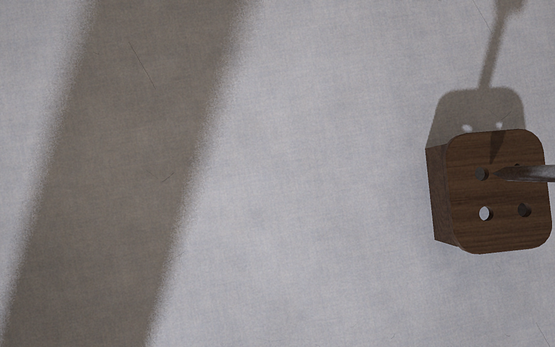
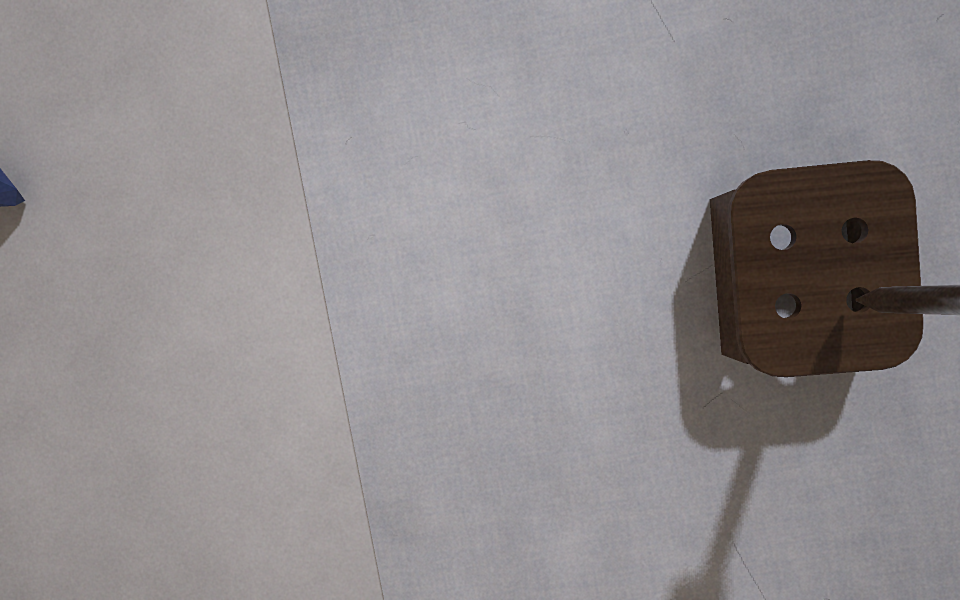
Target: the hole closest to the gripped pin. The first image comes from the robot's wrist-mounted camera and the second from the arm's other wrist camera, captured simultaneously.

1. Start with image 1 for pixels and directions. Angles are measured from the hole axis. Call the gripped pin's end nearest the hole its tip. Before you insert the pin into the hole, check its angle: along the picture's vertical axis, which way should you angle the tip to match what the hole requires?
Down
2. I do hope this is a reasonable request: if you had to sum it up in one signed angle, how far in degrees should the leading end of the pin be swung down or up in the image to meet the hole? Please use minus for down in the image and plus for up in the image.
-2°
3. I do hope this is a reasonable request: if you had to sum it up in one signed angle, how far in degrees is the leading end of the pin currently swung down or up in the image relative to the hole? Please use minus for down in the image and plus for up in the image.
+2°
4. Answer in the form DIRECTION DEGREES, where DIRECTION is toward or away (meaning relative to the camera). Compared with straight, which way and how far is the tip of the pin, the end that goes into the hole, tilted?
away 3
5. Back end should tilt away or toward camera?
away
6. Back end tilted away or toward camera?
toward
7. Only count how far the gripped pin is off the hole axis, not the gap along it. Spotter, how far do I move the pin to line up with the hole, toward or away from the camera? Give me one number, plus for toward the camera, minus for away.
+2.5 mm
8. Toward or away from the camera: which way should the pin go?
Toward the camera
